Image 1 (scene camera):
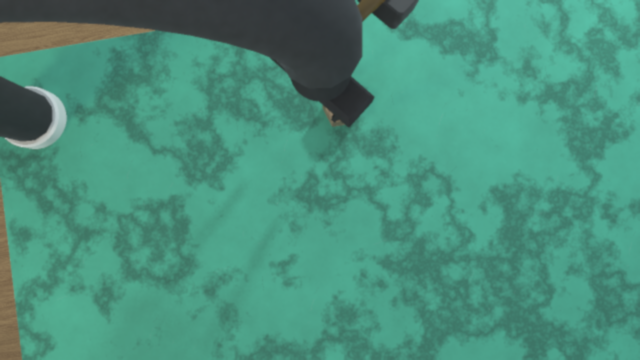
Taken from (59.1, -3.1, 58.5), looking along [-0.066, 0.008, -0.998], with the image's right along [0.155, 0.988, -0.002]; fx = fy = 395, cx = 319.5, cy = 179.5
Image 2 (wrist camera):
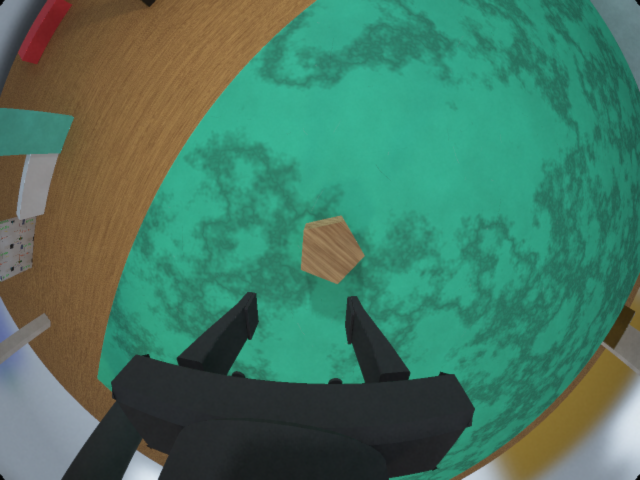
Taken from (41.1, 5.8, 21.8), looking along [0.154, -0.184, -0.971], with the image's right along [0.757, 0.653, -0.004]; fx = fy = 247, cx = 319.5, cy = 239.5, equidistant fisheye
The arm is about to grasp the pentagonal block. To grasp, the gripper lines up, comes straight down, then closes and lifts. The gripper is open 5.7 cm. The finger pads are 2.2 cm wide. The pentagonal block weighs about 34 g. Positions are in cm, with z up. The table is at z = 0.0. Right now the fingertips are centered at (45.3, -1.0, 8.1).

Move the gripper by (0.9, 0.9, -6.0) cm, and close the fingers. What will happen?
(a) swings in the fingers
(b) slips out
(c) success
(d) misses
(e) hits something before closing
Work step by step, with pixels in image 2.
Open fingertips: (288, 272) and (354, 274)
Their height above the table: 2.1 cm
Way in: clear.
The fingers overlap it by 1.0 cm from their tips.
Width at the pads: 4.1 cm
Once gripped, the pads press on it about 20° from head-on.
Weight: about 34 g
Center of mass: (329, 247), 1.8 cm horizontally from the middle of where it's gripped
The pads can hold that.
Answer: c
